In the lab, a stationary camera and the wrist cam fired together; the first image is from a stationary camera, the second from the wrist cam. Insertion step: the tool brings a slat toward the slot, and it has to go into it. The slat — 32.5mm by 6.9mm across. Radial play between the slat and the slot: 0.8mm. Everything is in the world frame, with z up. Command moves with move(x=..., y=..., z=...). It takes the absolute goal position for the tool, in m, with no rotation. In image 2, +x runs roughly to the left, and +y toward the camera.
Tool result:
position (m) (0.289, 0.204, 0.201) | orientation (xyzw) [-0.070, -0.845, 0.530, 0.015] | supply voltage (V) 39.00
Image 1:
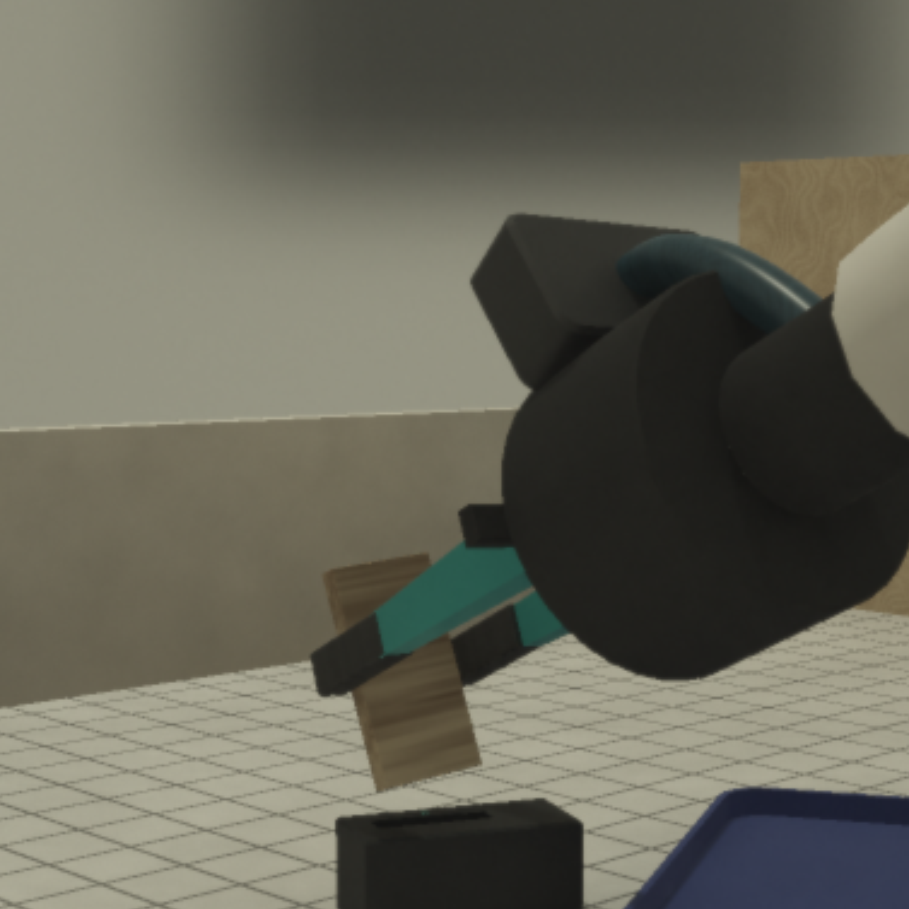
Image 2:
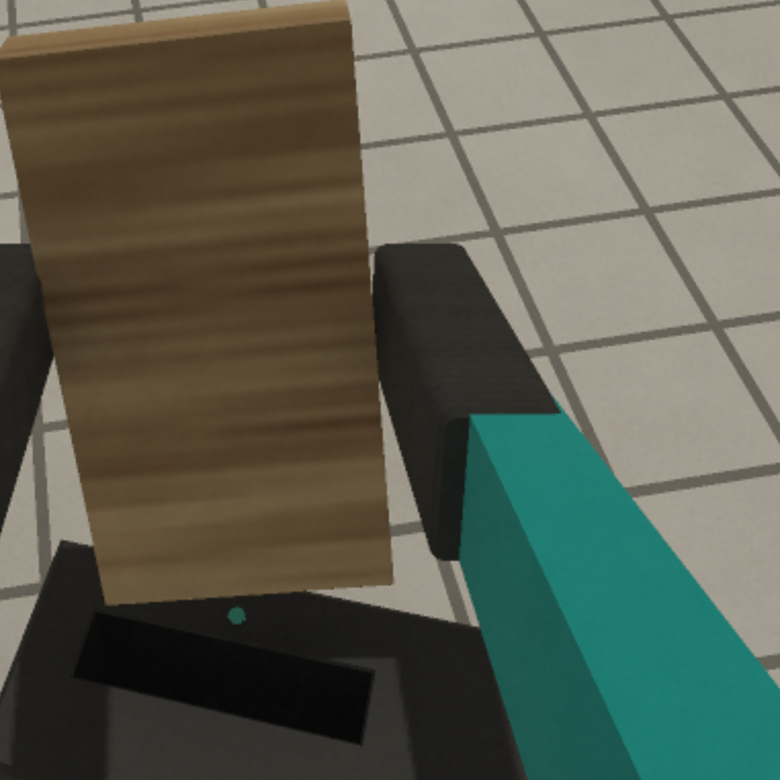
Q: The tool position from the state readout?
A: (0.289, 0.204, 0.201)
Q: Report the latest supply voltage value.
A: 39.00 V
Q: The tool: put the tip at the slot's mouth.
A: move(x=0.294, y=0.210, z=0.191)
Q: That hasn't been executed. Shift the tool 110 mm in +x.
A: move(x=0.399, y=0.204, z=0.201)
